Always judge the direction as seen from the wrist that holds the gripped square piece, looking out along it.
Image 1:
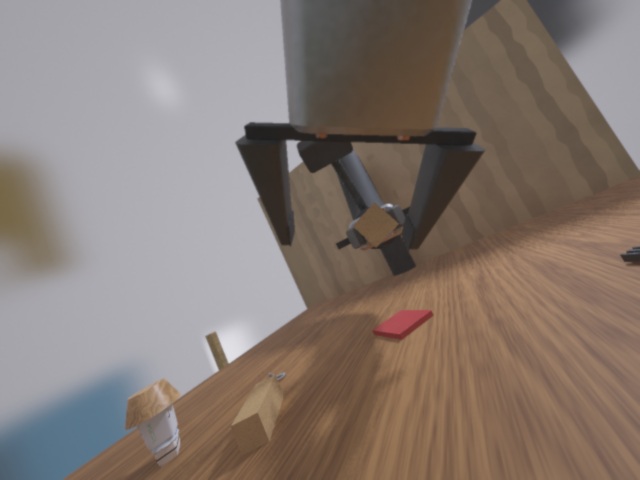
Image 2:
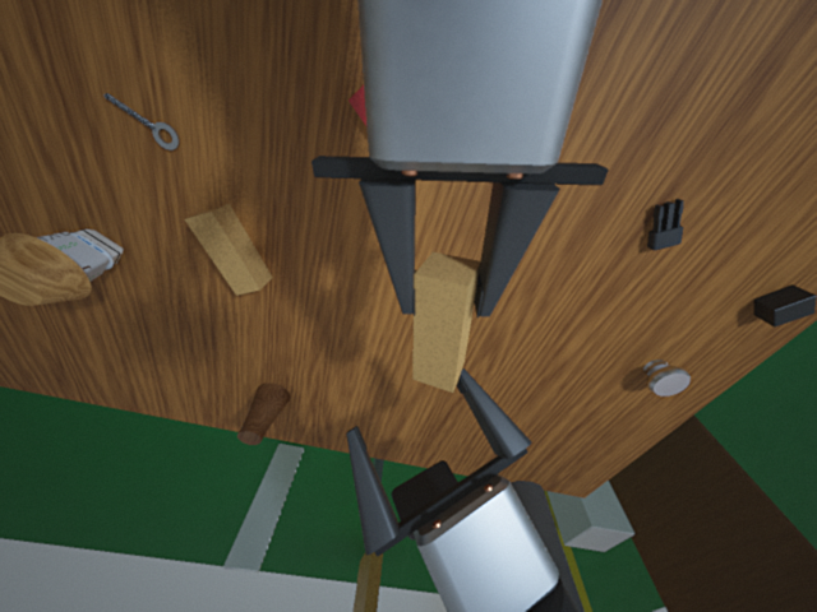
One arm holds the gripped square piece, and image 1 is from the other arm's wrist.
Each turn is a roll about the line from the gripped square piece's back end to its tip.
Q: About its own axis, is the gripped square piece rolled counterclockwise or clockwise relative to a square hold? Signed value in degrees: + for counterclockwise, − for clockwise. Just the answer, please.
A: -20.5
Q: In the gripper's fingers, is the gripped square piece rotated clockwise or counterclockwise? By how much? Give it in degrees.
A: 20.5° clockwise
